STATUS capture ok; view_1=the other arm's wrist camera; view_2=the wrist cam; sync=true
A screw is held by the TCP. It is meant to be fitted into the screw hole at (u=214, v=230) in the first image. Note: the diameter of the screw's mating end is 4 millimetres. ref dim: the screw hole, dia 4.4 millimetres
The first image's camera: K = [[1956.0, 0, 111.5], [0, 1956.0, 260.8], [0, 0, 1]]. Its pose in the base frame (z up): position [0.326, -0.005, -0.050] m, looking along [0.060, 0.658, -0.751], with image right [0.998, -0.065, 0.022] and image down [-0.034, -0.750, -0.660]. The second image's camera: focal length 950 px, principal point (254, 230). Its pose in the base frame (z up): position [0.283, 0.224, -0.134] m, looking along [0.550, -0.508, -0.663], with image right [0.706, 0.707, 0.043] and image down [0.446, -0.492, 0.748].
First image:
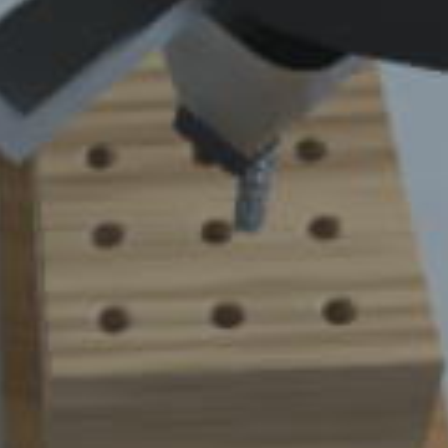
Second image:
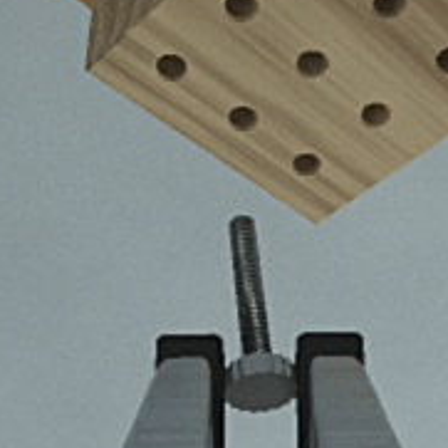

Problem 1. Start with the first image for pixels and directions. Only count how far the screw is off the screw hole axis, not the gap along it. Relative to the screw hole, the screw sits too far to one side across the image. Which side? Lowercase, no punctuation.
right
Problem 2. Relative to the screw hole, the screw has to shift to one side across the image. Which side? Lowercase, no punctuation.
left
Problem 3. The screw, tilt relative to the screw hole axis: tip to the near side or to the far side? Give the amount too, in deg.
2° to the near side
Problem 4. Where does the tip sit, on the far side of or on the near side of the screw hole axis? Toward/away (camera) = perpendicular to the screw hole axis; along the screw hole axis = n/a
near side
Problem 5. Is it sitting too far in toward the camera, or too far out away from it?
Too far in toward the camera
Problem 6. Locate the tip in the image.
(248, 223)
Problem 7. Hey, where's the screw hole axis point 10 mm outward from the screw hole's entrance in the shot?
(219, 179)
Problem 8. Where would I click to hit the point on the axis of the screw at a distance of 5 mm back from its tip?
(252, 194)
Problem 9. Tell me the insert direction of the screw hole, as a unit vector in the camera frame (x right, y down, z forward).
[-0.02, 0.66, 0.75]
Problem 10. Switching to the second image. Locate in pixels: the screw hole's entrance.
(311, 63)
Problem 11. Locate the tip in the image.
(241, 223)
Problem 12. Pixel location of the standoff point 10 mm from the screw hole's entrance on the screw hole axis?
(317, 108)
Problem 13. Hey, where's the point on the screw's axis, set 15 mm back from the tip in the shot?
(251, 306)
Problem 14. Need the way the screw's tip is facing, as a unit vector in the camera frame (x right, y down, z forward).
[-0.09, -0.74, 0.66]
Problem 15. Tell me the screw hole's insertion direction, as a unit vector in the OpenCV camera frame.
[-0.04, -0.75, 0.66]
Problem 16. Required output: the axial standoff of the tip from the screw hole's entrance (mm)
19.7
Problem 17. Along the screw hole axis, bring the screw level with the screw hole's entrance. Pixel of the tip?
(237, 130)
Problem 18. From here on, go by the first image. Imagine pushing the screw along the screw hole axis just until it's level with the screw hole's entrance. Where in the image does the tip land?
(236, 326)
